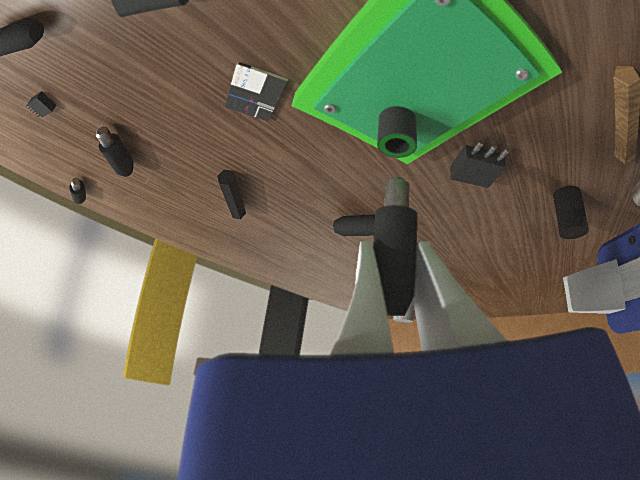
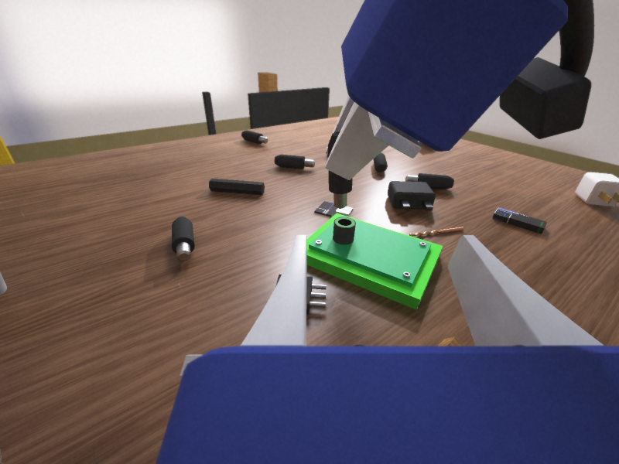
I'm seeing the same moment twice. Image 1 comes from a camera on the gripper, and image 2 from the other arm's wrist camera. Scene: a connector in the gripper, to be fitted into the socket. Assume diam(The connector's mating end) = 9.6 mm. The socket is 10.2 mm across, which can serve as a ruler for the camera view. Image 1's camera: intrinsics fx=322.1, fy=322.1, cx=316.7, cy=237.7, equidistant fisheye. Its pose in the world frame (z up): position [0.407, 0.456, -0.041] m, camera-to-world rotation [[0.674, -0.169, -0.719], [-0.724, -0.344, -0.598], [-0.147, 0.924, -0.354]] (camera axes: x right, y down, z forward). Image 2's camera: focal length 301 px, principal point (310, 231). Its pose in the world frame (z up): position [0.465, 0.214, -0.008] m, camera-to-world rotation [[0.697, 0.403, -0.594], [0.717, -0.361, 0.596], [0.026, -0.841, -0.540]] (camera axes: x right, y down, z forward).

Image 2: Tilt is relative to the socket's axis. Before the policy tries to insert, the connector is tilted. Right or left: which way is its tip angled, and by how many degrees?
Right, 4 degrees
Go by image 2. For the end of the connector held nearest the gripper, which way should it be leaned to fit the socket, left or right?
right
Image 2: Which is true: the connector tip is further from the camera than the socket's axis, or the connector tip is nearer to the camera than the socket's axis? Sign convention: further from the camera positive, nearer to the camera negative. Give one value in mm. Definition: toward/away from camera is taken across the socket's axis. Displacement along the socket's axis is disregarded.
-2
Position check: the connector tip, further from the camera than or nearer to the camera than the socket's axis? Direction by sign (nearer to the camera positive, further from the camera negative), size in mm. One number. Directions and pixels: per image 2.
2
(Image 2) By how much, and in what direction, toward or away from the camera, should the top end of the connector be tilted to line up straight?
2° away from the camera
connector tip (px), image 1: (397, 181)
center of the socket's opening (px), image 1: (397, 145)
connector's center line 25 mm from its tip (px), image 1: (395, 241)
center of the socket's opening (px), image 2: (344, 222)
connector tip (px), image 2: (340, 206)
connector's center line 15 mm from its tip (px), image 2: (340, 187)
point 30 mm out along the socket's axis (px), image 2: (348, 185)
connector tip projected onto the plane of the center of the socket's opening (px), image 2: (338, 223)
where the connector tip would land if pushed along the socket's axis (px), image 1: (398, 153)
